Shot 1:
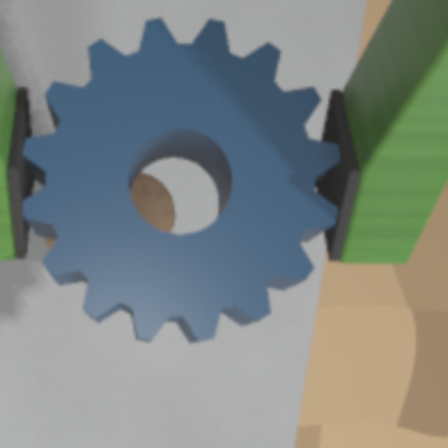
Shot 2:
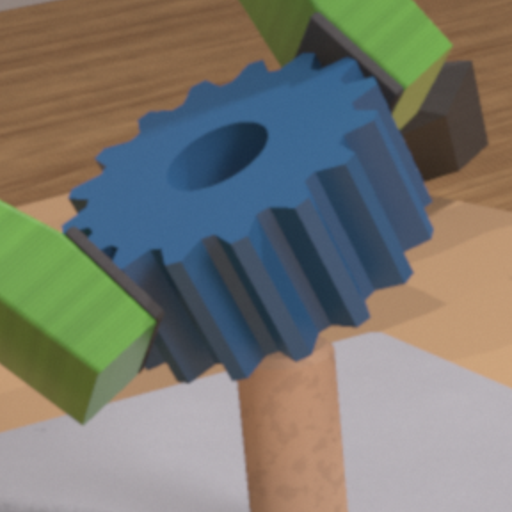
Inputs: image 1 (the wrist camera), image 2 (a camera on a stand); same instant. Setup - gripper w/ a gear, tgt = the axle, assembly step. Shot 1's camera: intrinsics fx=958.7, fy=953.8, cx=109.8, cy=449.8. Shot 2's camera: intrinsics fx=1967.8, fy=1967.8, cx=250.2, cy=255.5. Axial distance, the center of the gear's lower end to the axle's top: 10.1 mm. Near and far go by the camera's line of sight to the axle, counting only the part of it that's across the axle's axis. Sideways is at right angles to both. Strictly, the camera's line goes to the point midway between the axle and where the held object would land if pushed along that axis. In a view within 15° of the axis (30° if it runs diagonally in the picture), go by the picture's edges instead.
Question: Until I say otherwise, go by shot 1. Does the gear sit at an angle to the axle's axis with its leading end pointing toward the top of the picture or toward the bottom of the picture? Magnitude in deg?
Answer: down, 8°
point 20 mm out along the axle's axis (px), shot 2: [269, 191]
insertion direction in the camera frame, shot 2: [0.09, 0.96, 0.28]
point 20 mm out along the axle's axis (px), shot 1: [207, 192]
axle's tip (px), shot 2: [283, 345]
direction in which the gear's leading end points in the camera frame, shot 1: [0.01, -0.09, 1.00]
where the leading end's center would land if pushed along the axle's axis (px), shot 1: [143, 213]

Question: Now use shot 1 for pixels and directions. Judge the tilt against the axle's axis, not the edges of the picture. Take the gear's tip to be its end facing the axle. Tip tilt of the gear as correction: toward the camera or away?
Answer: As correction, the tip should be tilted 24° toward the camera.

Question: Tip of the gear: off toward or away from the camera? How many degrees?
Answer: Away, 24°
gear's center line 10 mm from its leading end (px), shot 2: [244, 206]
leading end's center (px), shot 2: [278, 269]
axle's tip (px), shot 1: [143, 212]
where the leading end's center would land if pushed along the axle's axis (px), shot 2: [284, 345]

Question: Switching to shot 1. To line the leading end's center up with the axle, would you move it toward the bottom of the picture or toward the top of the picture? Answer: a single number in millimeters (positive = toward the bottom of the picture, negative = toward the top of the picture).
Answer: -0.2
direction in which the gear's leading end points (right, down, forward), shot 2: [0.41, 0.76, 0.50]
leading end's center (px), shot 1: [173, 204]

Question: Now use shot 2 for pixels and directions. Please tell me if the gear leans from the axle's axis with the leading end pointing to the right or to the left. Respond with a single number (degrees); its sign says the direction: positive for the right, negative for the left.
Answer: 20
